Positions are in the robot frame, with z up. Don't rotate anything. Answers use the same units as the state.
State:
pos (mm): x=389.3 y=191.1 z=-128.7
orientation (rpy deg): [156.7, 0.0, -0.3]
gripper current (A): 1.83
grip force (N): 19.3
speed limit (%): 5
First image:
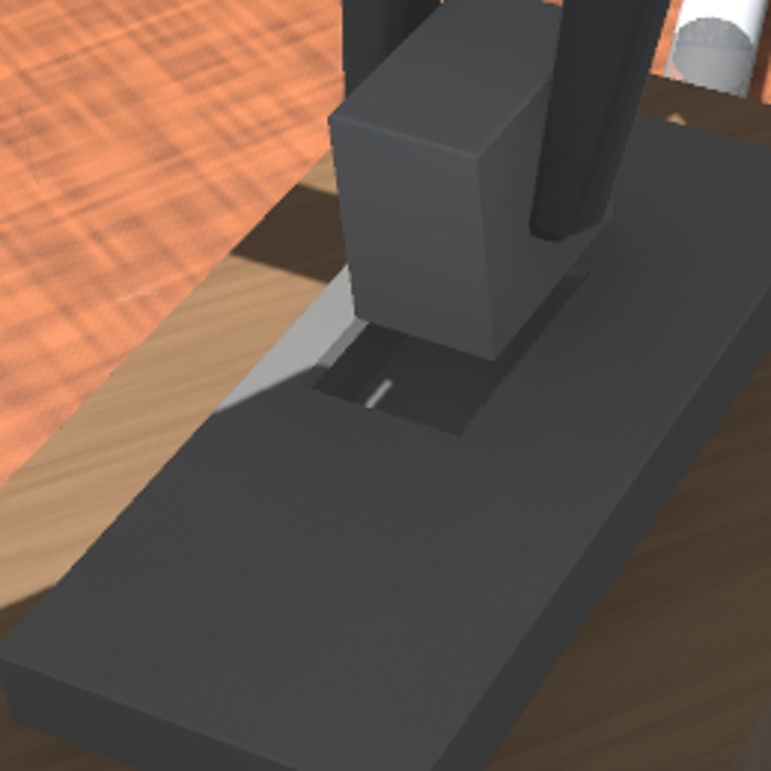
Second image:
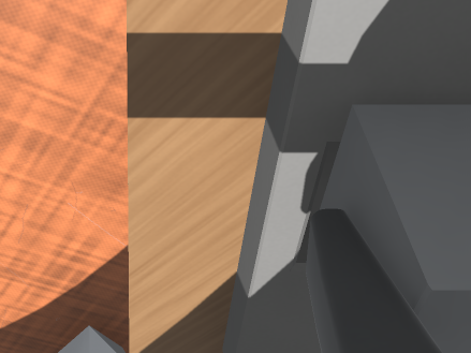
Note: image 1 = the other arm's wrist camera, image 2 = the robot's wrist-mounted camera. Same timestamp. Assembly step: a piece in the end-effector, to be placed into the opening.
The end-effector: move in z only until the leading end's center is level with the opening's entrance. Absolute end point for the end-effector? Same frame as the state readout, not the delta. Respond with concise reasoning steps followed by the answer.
Now at x=389.3 y=191.1 z=-128.7
Move by x=0.0 y=0.0 z=-1.3
x: 389.3 + 0.0 = 389.3
y: 191.1 + 0.0 = 191.1
z: -128.7 - 1.3 = -130.0
Answer: x=389.3 y=191.1 z=-130.0
